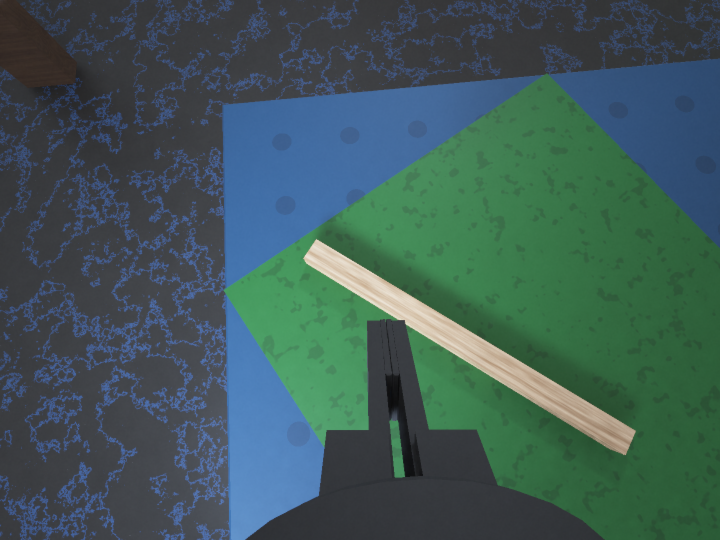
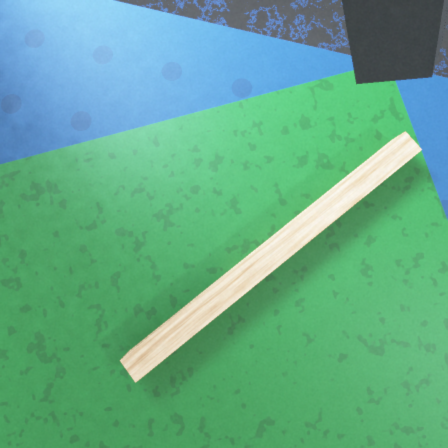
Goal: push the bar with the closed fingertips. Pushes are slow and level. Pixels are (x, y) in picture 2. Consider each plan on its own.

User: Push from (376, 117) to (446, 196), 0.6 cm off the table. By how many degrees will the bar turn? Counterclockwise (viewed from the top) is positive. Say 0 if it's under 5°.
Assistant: -21

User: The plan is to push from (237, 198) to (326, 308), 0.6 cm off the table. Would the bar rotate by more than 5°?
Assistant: Yes

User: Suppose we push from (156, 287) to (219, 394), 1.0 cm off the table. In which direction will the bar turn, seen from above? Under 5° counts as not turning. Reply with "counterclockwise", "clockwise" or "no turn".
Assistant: counterclockwise

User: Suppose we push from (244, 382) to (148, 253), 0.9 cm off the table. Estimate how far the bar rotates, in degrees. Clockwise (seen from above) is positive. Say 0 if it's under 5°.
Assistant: 31
